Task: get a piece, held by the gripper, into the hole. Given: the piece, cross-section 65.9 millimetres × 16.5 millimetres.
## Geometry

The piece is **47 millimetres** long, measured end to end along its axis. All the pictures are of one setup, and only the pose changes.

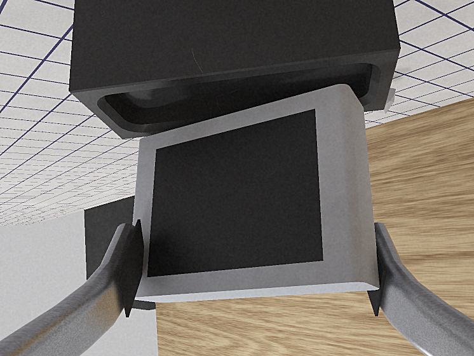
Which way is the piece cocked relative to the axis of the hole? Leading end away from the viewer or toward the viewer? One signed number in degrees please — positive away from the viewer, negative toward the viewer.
2
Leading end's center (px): (243, 126)
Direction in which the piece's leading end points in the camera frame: [0.00, -0.95, 0.32]

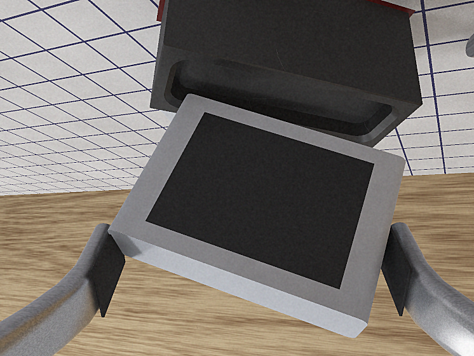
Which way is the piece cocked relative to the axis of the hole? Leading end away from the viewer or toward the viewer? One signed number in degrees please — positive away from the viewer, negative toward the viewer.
8
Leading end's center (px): (289, 141)
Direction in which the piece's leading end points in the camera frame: [0.34, -0.81, 0.48]

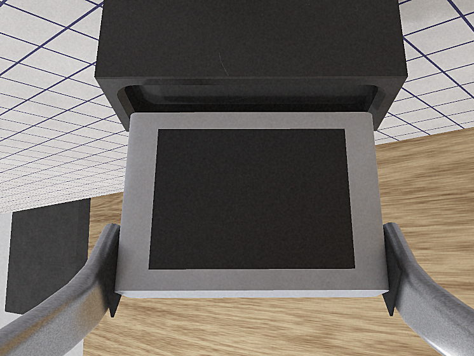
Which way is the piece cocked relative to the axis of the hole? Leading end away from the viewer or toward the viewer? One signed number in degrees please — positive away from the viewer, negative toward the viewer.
0
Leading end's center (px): (251, 126)
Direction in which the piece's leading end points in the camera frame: [0.00, -0.95, 0.32]

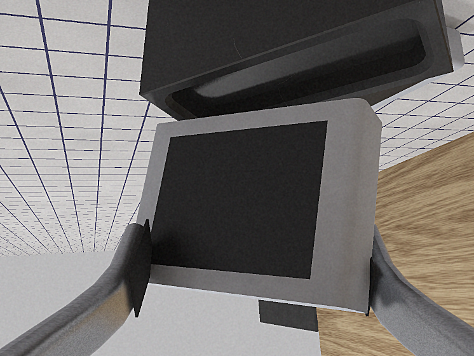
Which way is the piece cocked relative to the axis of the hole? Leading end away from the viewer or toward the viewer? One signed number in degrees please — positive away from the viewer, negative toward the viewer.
-4
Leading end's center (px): (259, 124)
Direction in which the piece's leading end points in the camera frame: [0.14, -0.96, 0.26]

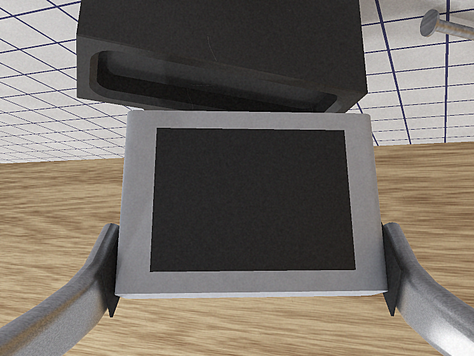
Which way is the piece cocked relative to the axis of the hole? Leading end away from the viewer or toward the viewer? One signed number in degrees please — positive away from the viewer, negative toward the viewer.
-2
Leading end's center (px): (249, 125)
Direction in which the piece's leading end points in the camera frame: [-0.02, -0.96, 0.29]

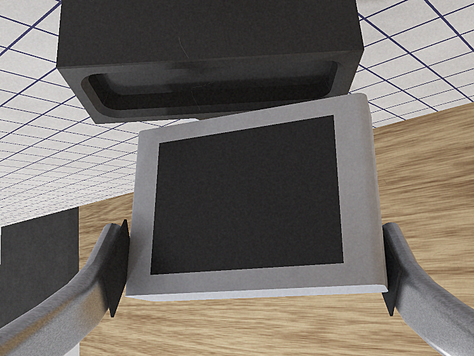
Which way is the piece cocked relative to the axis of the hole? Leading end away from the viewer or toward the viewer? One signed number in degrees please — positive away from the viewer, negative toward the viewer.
-1
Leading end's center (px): (251, 126)
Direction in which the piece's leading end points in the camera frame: [0.00, -0.95, 0.32]

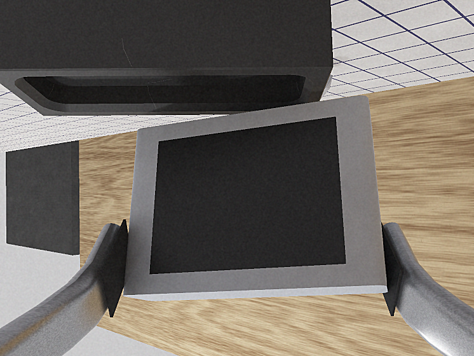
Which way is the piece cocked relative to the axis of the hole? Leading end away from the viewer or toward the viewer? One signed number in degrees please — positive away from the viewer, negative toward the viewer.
9
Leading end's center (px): (251, 126)
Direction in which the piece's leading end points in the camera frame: [0.00, -0.95, 0.32]

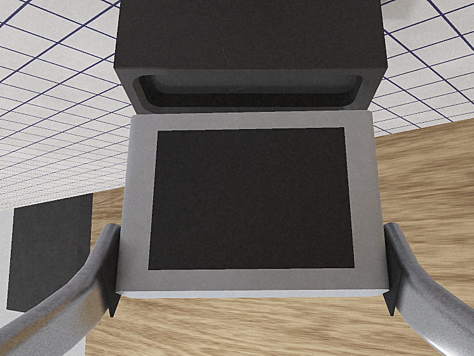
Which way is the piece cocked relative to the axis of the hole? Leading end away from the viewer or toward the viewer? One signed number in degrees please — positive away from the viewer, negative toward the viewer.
0
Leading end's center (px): (251, 126)
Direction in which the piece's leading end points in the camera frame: [0.00, -0.95, 0.32]
